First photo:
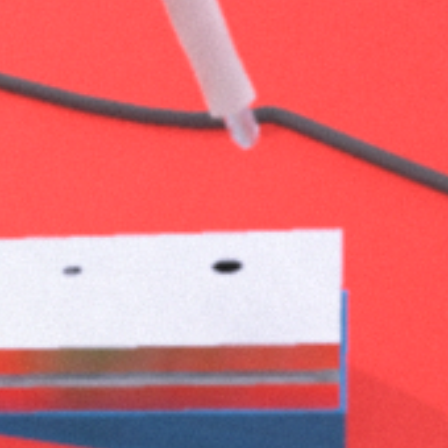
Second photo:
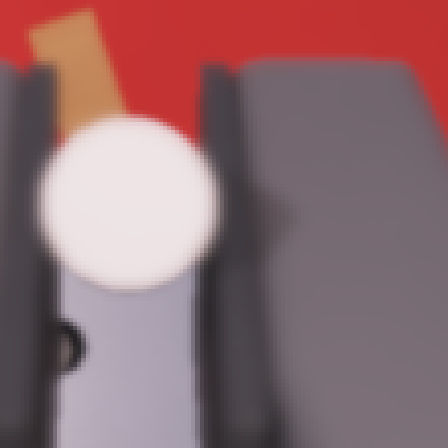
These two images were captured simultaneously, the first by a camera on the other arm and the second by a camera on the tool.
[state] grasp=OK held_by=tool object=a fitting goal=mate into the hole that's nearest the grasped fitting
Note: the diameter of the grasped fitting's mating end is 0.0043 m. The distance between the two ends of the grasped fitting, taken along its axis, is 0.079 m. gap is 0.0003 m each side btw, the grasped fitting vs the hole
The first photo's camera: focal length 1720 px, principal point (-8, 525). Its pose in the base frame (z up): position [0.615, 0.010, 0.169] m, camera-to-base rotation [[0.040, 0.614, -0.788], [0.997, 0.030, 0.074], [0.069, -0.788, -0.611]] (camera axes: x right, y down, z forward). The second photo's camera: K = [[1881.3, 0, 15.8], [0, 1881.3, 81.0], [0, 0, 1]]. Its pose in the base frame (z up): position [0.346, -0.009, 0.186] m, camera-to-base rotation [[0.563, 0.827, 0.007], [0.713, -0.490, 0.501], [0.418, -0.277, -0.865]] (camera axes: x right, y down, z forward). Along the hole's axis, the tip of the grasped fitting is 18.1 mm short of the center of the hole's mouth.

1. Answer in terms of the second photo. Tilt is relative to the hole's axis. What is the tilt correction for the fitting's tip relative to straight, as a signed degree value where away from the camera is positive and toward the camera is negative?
-20°
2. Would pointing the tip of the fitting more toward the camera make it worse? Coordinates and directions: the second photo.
No
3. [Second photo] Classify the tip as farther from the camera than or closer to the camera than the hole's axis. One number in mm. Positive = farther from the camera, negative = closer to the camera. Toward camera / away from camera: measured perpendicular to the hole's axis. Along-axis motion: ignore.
3.4
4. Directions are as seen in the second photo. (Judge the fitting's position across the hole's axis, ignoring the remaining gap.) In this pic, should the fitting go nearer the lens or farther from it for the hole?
Nearer
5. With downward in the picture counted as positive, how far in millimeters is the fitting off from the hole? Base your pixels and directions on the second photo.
-7.0 mm
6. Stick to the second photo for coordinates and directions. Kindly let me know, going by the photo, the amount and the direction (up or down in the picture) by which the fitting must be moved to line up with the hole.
Down, 7.0 mm
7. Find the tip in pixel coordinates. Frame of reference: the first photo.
(249, 144)
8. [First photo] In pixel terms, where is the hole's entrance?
(227, 266)
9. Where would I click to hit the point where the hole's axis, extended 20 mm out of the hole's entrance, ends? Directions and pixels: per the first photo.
(222, 152)
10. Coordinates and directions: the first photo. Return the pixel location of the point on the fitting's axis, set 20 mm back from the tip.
(202, 31)
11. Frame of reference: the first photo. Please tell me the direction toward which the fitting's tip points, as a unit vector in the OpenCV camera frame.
[0.44, 0.77, 0.47]
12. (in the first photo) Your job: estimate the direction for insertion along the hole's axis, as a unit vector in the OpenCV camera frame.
[0.12, 0.80, 0.58]
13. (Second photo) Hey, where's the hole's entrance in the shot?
(59, 346)
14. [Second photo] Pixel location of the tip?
(128, 234)
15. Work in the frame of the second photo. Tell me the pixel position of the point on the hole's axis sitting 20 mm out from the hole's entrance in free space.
(128, 326)
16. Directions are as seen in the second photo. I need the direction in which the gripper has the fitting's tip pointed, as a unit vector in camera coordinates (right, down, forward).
[0.06, 0.10, 0.99]
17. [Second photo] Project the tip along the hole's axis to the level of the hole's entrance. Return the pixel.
(65, 261)
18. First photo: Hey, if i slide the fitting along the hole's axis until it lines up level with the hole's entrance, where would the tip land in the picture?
(253, 246)
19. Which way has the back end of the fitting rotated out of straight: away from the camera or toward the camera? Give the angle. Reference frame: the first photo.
Away from the camera, 2°
